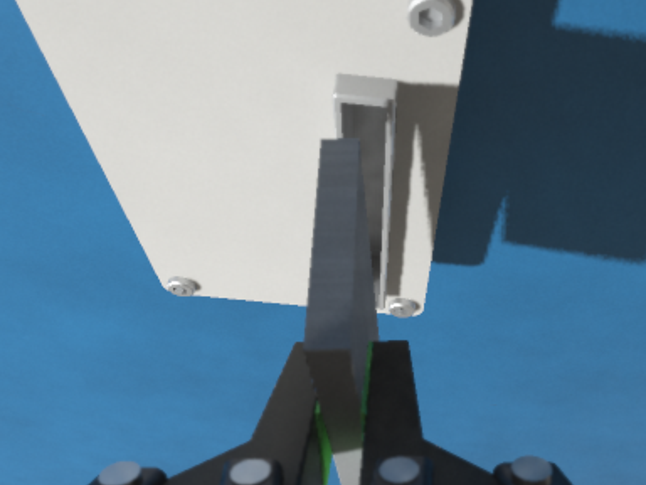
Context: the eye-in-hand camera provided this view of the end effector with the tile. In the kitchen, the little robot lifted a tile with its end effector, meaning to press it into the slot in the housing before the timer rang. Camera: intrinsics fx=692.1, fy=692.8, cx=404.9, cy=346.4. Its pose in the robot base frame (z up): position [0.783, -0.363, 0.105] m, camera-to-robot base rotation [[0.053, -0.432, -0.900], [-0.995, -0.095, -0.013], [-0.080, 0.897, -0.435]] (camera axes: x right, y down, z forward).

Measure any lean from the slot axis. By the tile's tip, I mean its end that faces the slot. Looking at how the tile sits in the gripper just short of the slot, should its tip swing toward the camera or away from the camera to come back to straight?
Its tip should swing 6.4° toward the camera.
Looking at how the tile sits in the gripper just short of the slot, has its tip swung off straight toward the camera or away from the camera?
Its tip has swung 6.4° away from the camera.
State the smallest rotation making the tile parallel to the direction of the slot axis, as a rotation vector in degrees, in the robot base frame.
[-5, -6, 0]
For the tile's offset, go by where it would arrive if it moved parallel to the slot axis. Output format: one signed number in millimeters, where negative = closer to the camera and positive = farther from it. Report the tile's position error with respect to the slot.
-4.3
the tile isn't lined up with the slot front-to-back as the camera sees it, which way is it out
forward, toward the camera
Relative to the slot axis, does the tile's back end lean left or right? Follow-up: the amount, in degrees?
right, 4.1°
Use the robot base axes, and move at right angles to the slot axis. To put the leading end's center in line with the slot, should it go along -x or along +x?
-x
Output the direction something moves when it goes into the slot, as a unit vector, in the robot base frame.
[0.00, 0.00, -1.00]
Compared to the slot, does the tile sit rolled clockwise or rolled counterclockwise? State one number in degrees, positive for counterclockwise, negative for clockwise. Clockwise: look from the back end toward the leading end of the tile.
4.5
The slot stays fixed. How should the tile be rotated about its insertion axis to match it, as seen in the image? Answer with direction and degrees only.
clockwise 4.5 degrees
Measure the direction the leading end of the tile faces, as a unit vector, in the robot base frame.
[-0.11, 0.08, -0.99]
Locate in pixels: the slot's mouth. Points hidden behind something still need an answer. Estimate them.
(364, 226)
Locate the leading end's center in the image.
(357, 271)
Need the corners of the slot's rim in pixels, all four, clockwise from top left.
(340, 102), (387, 107), (379, 307), (349, 304)
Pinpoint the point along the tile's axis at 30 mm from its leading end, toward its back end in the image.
(351, 418)
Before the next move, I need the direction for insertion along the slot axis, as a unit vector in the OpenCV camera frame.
[0.08, -0.90, 0.43]
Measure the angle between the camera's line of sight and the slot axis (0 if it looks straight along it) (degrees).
54.8°
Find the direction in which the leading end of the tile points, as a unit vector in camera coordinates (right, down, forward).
[-0.01, -0.85, 0.52]
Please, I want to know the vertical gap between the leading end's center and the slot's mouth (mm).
13.1 mm
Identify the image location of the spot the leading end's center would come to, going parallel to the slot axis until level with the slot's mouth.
(364, 213)
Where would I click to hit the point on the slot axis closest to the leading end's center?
(356, 283)
